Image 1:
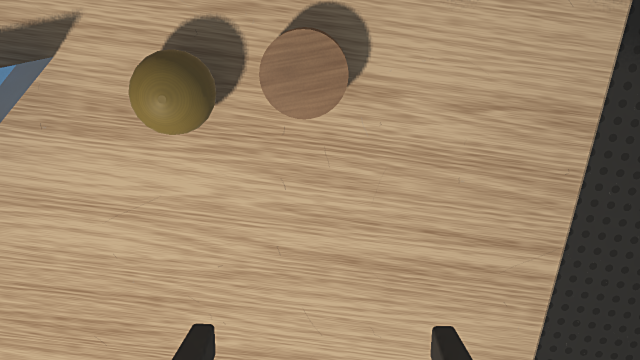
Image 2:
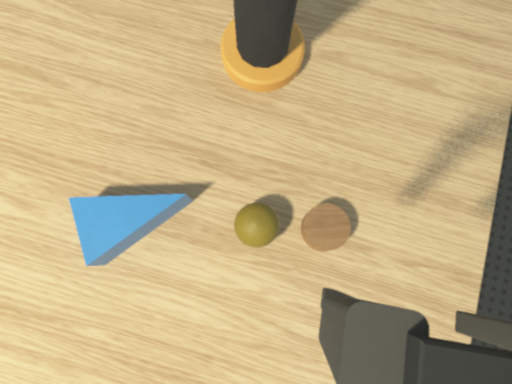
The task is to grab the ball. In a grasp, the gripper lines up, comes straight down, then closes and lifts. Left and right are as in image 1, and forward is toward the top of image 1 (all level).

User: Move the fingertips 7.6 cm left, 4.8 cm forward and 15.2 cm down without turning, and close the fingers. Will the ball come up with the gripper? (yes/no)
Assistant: yes

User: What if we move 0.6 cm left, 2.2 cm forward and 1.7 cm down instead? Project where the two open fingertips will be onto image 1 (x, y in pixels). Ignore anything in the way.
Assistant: (202, 244) and (406, 246)

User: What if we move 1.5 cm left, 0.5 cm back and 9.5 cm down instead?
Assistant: (219, 231) and (358, 232)

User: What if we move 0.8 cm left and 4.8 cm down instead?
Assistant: (217, 267) and (387, 268)

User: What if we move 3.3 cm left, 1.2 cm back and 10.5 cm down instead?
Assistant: (184, 237) and (318, 238)

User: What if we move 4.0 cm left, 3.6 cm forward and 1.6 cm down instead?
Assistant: (80, 201) and (290, 203)
